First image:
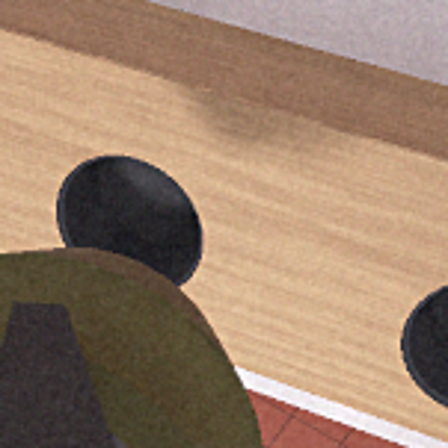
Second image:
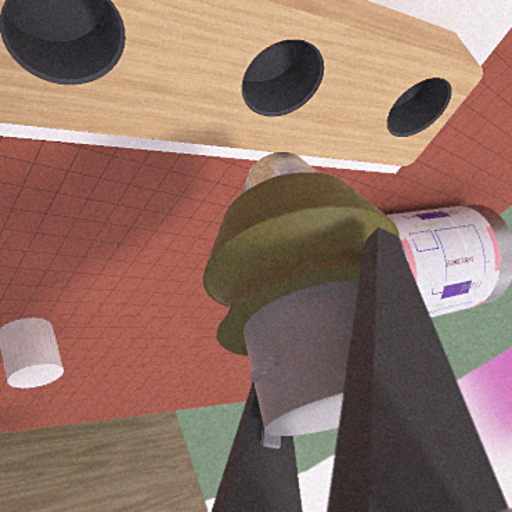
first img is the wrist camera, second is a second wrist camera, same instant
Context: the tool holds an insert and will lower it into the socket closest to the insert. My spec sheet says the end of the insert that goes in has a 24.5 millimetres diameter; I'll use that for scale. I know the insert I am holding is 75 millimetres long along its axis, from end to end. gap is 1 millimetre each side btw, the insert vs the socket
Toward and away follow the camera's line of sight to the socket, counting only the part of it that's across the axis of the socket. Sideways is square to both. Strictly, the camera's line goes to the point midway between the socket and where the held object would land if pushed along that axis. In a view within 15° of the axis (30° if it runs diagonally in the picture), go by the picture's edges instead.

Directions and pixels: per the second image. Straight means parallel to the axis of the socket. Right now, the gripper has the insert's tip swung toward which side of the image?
Right
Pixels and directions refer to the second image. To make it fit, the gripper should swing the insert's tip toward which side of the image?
Left
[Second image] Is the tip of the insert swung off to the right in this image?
Yes.
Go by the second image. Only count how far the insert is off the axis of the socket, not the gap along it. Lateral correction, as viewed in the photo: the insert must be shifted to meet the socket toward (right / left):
Right
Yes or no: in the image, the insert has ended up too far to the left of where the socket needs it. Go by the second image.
Yes
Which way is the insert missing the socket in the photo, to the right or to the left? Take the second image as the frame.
It's missing it to the left.
